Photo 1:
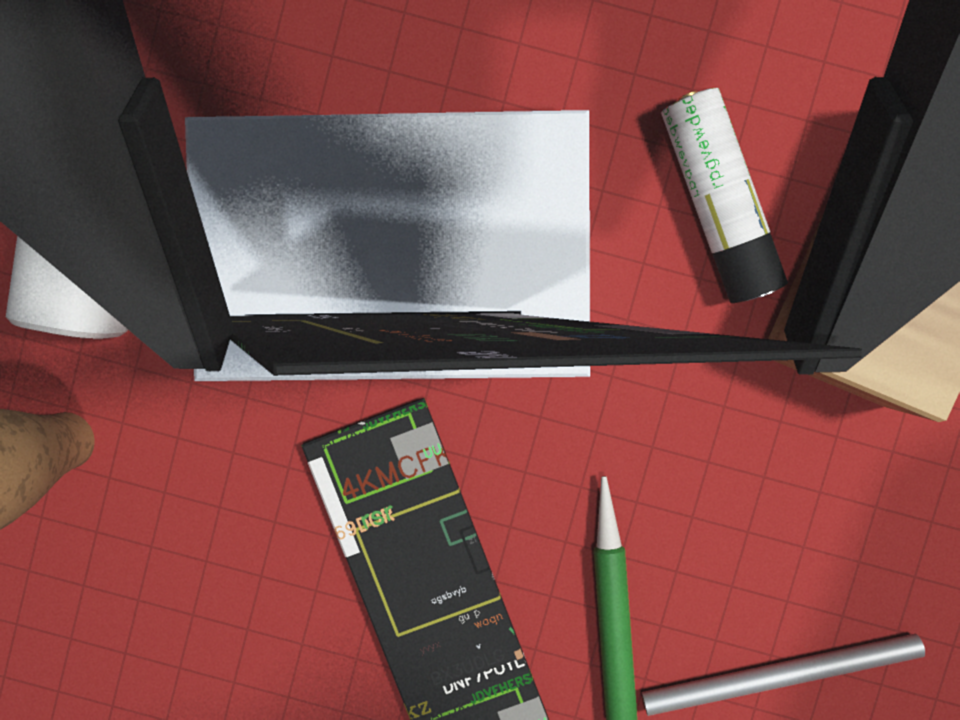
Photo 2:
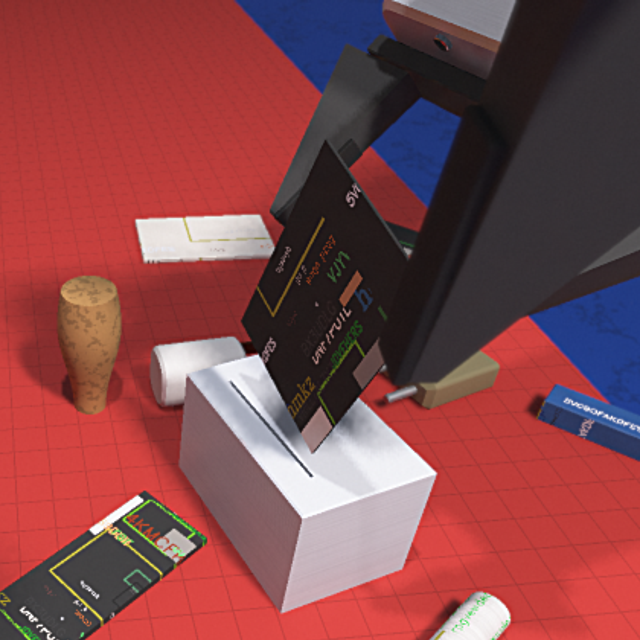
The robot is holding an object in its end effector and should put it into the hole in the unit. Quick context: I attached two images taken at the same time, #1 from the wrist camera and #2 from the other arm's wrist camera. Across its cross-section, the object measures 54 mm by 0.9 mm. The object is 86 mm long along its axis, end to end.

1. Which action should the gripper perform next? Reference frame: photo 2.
Tilt the object's tail end 12 deg left and 18 deg away from the camera, pivoting on its tip. Then slide it straight in.

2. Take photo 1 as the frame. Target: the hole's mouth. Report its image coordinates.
(382, 315)

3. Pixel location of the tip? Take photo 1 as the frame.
(368, 317)

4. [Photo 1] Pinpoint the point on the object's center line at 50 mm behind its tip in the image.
(463, 334)

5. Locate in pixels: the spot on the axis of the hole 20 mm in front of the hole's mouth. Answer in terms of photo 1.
(367, 317)

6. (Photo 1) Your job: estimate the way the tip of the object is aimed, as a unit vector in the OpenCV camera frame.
[-0.35, -0.09, 0.93]

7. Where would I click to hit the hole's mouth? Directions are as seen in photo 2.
(268, 425)

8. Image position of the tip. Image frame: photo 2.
(275, 384)

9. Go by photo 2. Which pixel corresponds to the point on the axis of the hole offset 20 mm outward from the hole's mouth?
(275, 381)

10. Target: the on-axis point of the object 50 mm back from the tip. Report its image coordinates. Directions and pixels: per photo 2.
(327, 298)

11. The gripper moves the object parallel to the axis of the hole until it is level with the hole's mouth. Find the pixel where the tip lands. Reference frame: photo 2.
(268, 425)

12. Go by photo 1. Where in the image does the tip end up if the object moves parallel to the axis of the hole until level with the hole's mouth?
(382, 315)
